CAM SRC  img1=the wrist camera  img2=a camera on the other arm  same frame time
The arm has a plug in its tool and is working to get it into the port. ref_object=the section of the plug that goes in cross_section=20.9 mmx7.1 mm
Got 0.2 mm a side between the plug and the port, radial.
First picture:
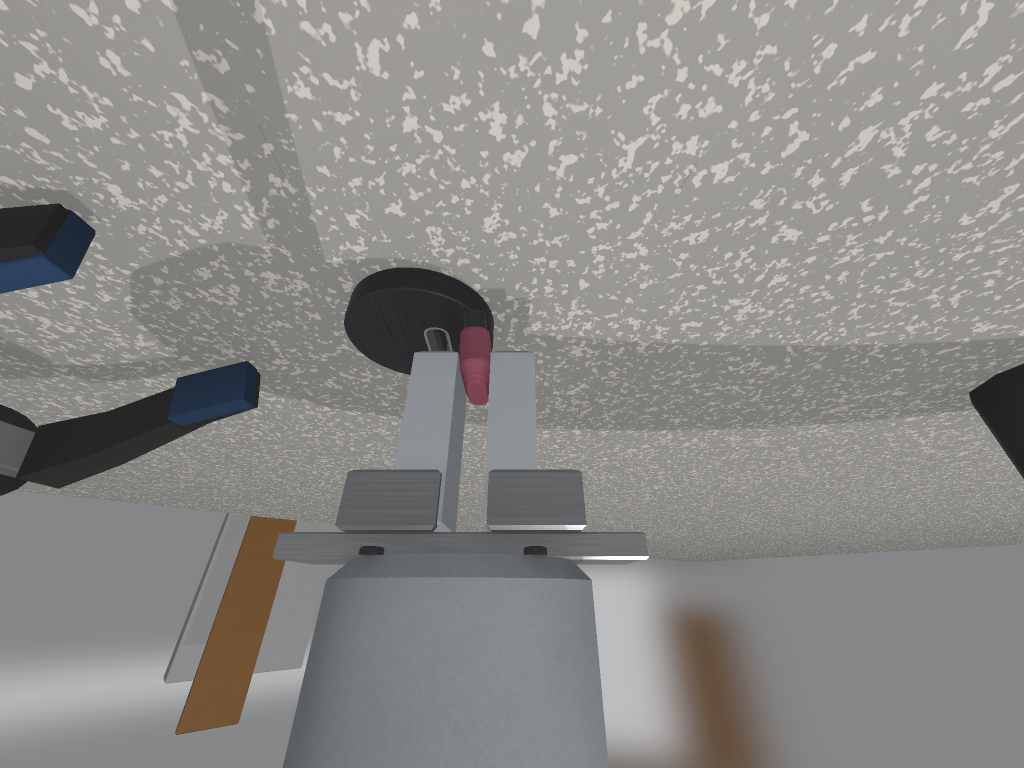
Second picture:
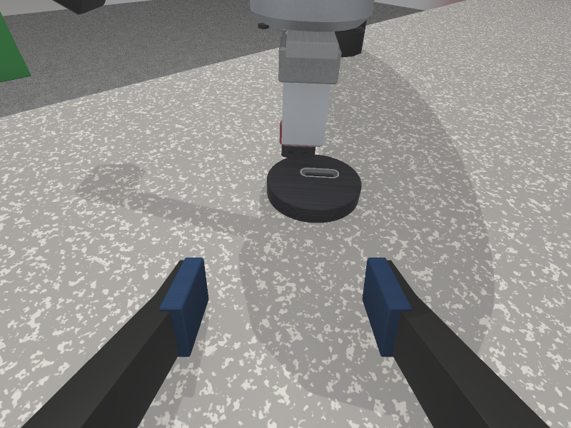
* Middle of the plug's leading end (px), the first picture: (477, 328)
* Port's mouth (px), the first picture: (439, 346)
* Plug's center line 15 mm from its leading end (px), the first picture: (477, 363)
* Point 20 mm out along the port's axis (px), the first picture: (433, 391)
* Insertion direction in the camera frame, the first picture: [0.00, -0.87, 0.49]
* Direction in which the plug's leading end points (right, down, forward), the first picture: [-0.06, -0.87, 0.49]
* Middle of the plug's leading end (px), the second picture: (298, 155)
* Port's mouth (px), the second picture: (319, 172)
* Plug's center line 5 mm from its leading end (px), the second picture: (298, 148)
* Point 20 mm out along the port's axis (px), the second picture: (323, 142)
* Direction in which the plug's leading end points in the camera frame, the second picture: [-0.03, 0.79, 0.62]
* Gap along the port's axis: 1.5 mm
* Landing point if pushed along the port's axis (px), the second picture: (297, 157)
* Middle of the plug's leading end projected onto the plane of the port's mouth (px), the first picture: (477, 325)
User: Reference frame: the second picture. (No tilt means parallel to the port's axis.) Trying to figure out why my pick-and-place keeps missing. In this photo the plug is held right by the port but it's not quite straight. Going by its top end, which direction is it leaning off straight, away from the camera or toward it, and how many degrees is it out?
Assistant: Away from the camera, 4°
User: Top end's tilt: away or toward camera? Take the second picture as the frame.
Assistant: away
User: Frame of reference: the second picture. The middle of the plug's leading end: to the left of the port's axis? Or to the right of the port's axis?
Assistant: Left
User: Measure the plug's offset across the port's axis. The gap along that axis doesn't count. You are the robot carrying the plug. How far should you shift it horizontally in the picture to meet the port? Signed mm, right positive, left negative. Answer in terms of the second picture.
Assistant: +14.0 mm
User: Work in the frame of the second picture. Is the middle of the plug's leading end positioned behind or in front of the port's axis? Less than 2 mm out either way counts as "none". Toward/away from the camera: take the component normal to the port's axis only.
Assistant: Behind
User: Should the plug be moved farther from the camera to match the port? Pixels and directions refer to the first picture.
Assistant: Yes
